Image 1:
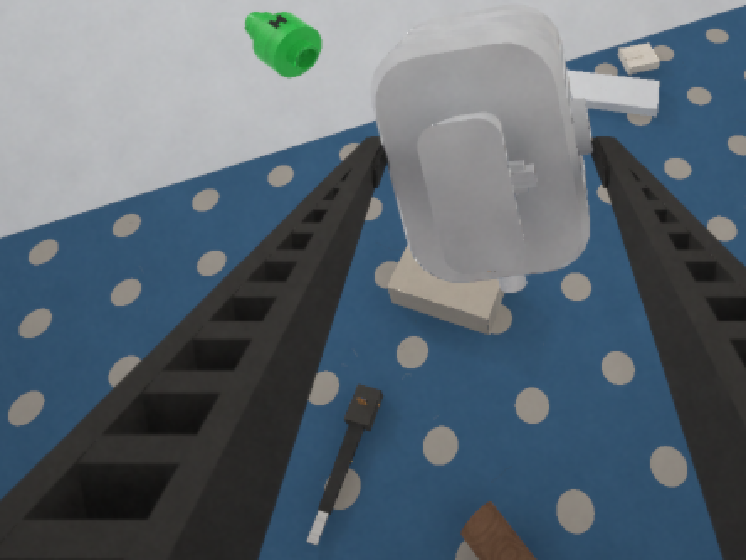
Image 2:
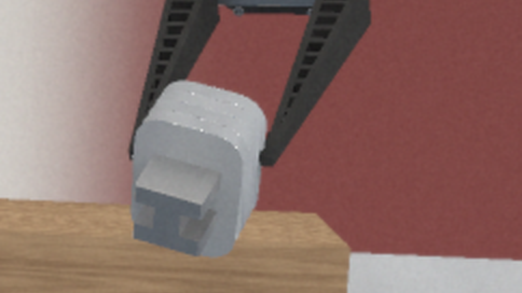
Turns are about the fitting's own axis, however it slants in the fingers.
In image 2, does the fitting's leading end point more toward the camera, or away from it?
Toward
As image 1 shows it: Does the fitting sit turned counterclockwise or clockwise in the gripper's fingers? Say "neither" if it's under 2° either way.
Counterclockwise
